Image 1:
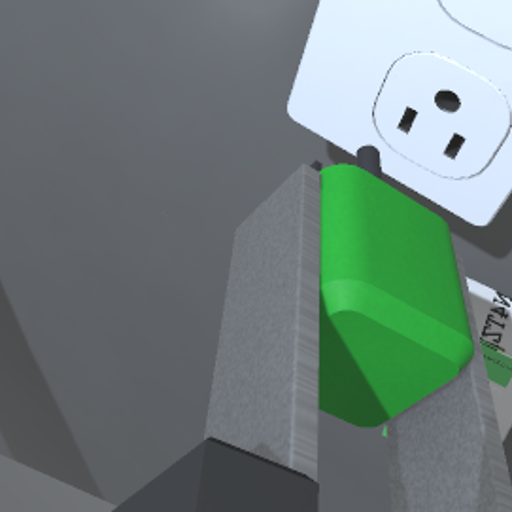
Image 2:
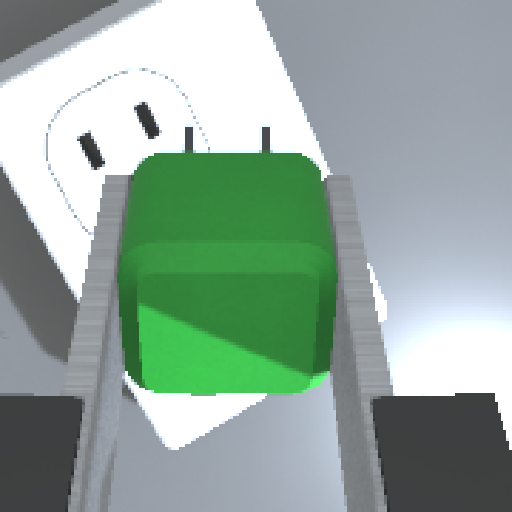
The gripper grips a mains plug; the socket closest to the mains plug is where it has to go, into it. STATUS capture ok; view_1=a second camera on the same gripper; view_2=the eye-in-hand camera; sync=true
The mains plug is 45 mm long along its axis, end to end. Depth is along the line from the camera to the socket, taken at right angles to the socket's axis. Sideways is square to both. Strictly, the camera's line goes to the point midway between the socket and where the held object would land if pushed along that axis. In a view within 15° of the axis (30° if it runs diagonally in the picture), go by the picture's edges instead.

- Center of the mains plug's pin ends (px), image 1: (349,169)
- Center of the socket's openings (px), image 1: (438,118)
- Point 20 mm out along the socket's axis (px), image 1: (408,170)
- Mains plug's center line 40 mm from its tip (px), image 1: (356,345)
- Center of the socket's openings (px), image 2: (130,157)
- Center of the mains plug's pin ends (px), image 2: (227,167)
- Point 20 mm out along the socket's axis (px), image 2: (159,181)
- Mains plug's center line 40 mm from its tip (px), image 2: (227,315)
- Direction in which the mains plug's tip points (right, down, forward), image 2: [0.00, -0.47, 0.88]
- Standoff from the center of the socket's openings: 29 mm
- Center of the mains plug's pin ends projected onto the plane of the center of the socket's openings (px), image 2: (177,135)
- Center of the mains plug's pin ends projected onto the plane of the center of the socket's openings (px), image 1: (400,95)
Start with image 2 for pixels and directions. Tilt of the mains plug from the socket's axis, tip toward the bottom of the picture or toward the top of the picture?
Up
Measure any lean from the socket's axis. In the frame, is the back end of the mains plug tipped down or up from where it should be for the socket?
down
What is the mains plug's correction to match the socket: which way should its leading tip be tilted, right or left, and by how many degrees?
Left, 19 degrees
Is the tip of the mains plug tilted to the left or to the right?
The tip is tilted to the right.
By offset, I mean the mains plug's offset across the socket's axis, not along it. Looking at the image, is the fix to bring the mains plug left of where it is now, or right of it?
The fix is to bring it left.
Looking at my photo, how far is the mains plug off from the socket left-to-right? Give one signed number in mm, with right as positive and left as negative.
+10 mm
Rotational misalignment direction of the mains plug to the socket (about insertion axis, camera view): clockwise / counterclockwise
clockwise
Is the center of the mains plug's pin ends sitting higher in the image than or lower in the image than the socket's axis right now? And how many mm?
Higher, 4 mm
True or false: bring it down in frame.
True
